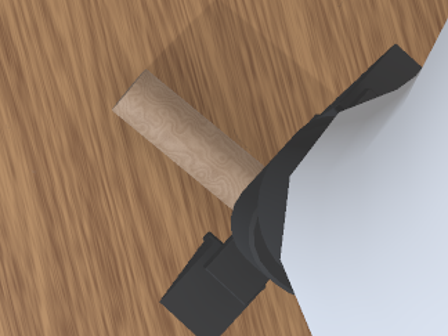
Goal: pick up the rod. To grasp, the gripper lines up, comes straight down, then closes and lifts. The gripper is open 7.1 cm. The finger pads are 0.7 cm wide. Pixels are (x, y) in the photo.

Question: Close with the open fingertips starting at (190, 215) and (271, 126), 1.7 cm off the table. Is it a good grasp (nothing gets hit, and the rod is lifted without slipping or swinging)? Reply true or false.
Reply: true
